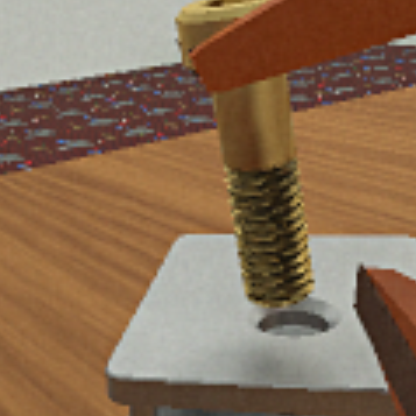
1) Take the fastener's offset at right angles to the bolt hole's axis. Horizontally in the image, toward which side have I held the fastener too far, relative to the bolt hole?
The left.

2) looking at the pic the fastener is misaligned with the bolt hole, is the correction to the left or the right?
to the right

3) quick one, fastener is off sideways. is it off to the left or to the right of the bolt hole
to the left

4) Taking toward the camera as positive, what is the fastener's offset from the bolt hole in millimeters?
7 mm

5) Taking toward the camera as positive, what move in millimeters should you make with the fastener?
-7 mm

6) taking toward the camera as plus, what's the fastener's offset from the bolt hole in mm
+7 mm

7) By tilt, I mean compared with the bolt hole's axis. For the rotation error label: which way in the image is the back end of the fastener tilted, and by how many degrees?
Left, 6.5°

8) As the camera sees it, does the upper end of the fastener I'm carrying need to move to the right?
Yes

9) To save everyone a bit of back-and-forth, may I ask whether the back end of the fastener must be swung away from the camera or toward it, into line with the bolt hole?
Away

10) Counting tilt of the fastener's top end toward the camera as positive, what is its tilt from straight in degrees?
4.2°
